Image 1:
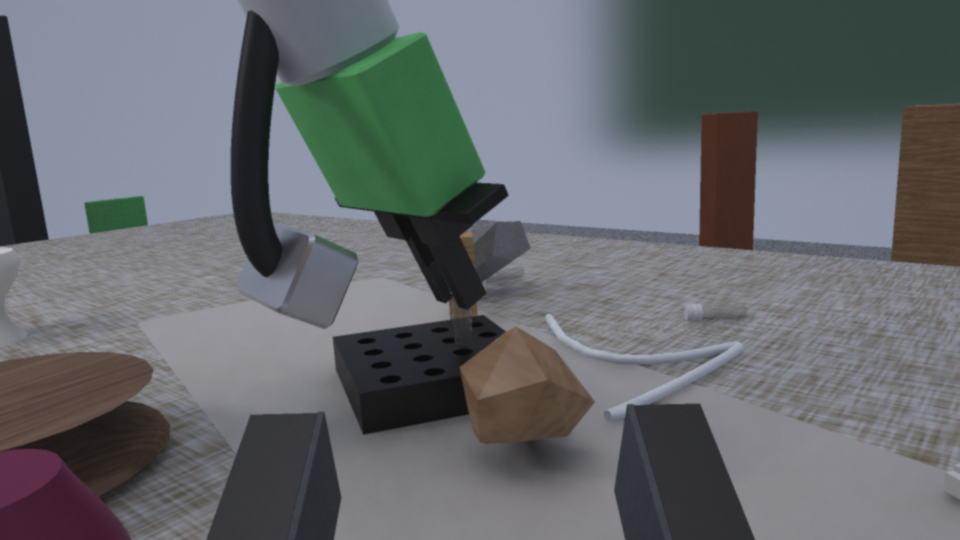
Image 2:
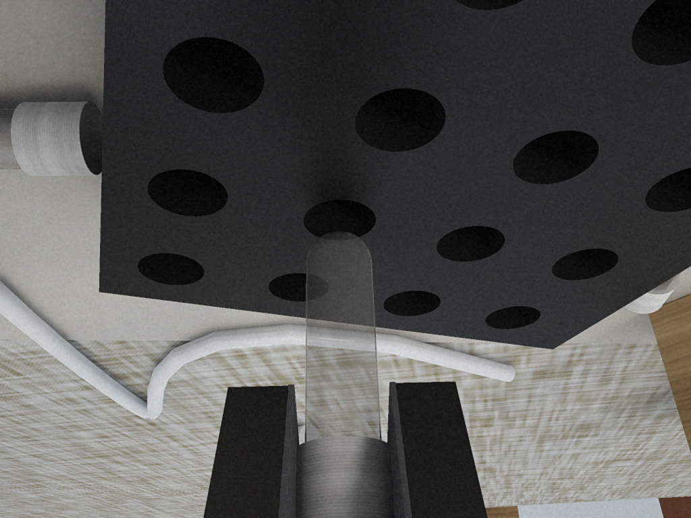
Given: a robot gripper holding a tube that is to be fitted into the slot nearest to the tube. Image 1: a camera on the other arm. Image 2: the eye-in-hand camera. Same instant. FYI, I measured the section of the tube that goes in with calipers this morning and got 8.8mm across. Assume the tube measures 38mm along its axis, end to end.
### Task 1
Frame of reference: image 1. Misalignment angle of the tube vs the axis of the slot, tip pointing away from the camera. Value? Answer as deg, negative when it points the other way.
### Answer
0
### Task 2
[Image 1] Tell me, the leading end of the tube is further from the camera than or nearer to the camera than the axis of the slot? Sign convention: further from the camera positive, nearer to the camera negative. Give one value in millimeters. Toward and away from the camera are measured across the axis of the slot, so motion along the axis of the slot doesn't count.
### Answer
+0.3
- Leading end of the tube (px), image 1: (464, 347)
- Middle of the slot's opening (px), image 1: (462, 351)
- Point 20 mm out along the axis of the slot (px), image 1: (460, 313)
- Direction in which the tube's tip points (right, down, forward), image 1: [0.05, 0.98, 0.21]
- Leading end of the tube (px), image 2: (338, 236)
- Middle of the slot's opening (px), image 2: (339, 221)
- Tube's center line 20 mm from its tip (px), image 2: (341, 375)
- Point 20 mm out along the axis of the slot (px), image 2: (342, 357)
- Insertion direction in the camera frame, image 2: [-0.02, -0.86, 0.51]
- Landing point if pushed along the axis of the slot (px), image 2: (338, 224)
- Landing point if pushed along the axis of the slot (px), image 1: (464, 351)
